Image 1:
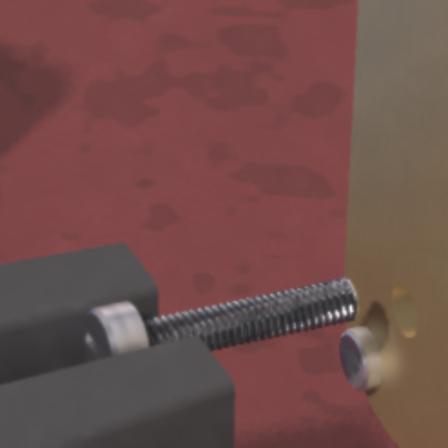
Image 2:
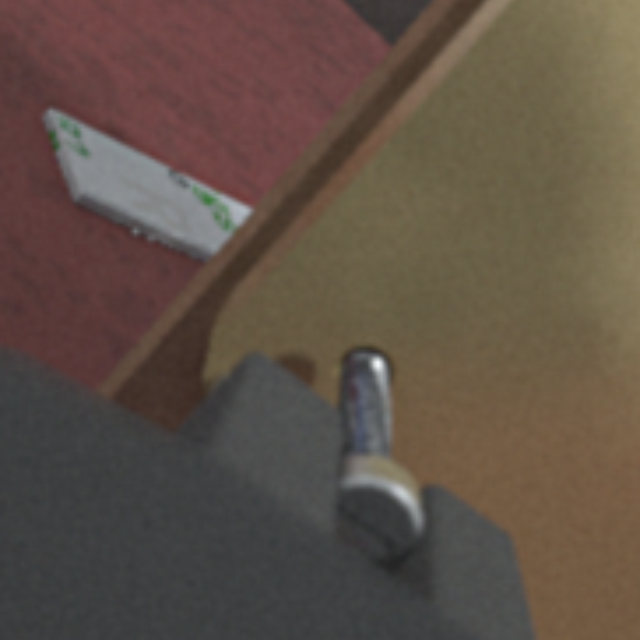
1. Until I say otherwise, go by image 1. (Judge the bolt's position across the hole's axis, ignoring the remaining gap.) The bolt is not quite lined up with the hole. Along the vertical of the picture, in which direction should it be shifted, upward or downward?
Downward
